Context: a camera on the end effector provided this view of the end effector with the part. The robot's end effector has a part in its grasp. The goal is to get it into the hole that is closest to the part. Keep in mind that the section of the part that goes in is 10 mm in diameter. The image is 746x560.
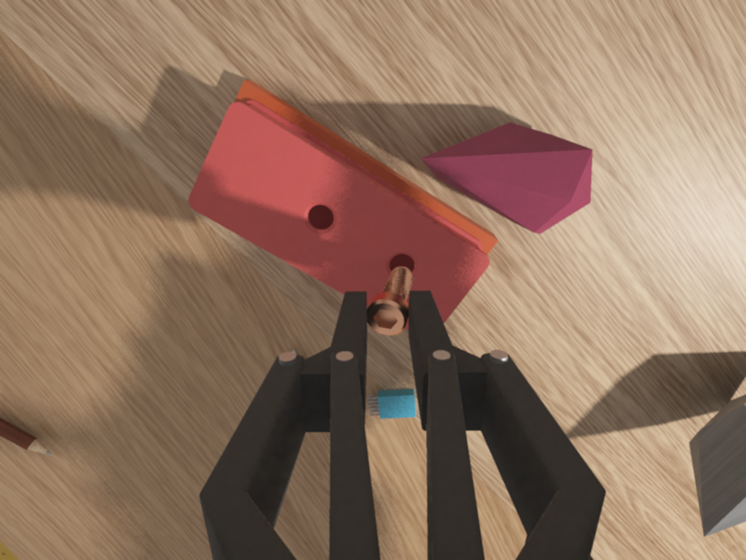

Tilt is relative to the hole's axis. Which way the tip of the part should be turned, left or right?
It should be turned to the left.
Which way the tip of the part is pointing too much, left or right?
It points too much to the right.
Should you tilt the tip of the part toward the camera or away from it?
away
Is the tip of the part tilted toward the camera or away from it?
toward
